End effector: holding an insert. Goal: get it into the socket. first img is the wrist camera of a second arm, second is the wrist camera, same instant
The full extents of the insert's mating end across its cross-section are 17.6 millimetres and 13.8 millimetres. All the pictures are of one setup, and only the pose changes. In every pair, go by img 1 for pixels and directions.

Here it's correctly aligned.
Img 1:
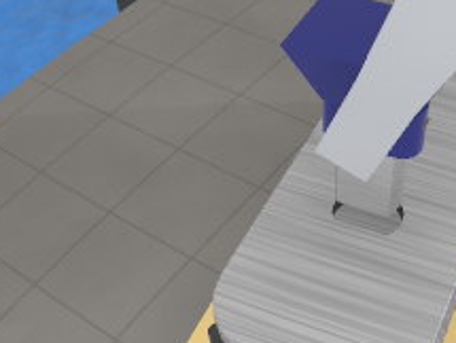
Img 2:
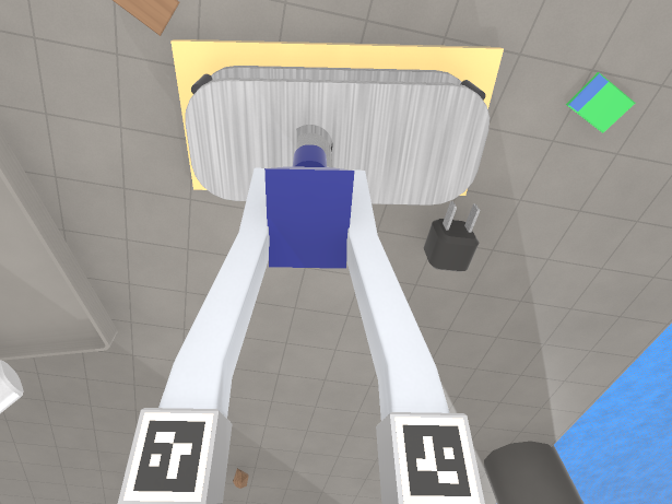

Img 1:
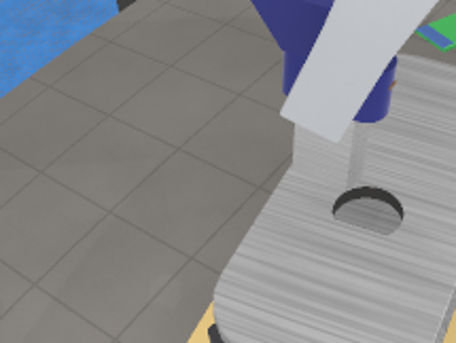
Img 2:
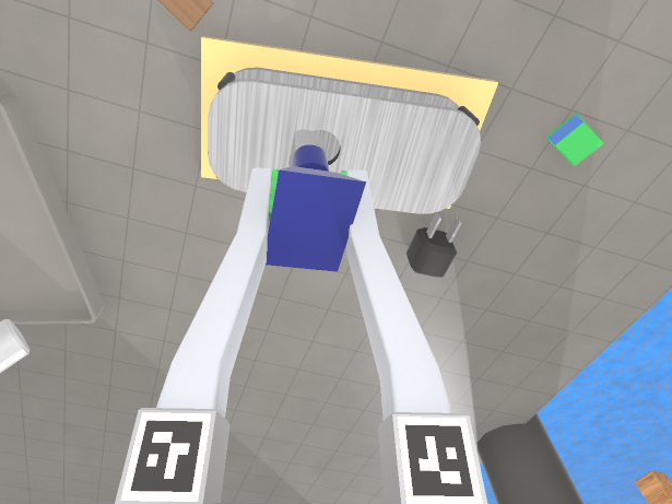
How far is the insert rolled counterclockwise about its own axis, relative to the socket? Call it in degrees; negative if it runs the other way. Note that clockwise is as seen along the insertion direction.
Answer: -3

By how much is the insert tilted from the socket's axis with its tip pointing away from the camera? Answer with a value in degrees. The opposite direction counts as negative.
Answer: -3

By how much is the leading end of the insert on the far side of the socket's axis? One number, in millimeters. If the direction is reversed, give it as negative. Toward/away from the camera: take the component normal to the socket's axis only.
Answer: -5.2

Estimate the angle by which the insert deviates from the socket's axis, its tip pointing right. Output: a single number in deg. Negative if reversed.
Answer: -4
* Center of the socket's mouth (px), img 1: (368, 212)

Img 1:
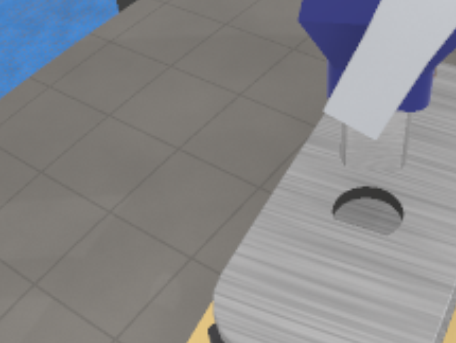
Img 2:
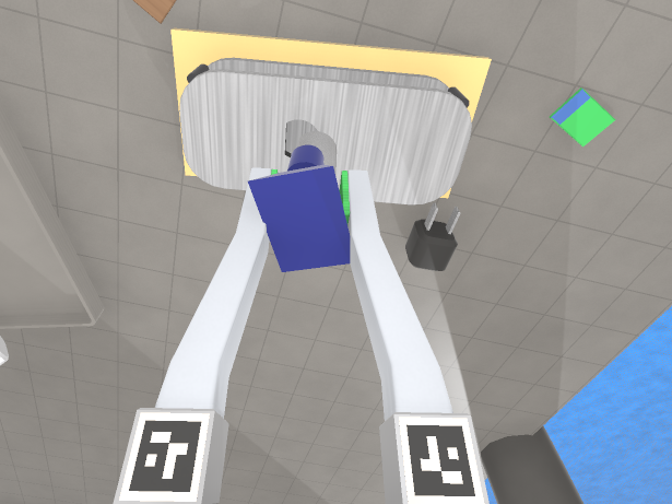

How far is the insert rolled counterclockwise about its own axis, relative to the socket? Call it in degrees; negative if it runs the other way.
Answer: 18

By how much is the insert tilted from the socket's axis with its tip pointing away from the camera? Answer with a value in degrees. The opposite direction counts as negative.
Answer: 2

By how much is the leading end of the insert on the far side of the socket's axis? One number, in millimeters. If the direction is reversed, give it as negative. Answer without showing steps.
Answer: 8.2

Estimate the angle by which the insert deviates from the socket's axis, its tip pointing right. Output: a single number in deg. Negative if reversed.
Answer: 0
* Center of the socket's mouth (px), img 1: (368, 212)
